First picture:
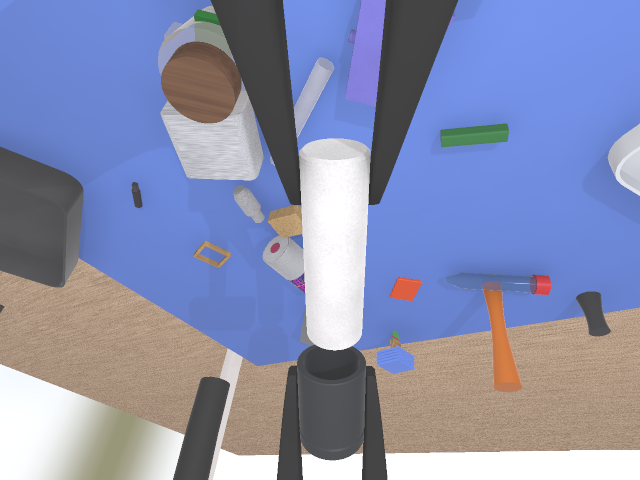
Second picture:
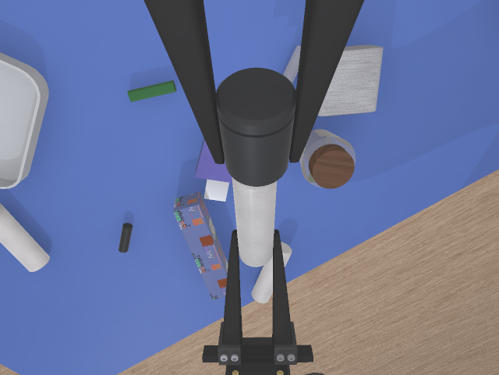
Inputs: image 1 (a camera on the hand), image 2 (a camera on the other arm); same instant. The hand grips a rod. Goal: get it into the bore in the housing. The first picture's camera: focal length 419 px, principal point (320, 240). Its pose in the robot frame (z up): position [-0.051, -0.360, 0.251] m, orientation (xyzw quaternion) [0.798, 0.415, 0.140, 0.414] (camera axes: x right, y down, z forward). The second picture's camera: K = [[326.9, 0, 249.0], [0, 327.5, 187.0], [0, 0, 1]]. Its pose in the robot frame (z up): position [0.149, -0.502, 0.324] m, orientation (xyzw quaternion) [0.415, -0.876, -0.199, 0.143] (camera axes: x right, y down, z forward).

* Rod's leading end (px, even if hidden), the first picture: (334, 331)
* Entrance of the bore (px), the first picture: (331, 361)
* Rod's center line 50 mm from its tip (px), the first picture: (334, 234)
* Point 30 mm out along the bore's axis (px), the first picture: (331, 302)
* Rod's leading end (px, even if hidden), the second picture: (254, 170)
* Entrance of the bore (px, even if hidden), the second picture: (256, 160)
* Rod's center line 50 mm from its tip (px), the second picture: (255, 225)
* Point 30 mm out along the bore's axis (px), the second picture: (257, 191)
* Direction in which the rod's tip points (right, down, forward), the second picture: [-0.02, -0.67, -0.75]
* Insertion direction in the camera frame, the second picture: [-0.03, -0.52, -0.85]
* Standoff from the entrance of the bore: 13.6 mm
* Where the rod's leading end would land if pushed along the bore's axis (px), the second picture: (254, 155)
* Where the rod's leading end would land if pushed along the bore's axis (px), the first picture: (334, 357)
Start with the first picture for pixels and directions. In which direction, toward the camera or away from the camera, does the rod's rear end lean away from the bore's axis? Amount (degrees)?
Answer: Toward, 10 degrees
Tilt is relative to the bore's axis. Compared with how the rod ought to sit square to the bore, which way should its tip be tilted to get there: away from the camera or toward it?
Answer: Toward it
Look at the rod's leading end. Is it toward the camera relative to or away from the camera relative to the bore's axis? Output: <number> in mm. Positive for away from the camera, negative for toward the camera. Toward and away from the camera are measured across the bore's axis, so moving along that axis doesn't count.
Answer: 3.0
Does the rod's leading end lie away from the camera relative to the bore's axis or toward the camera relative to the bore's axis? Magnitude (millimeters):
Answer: Away, 3.0 mm
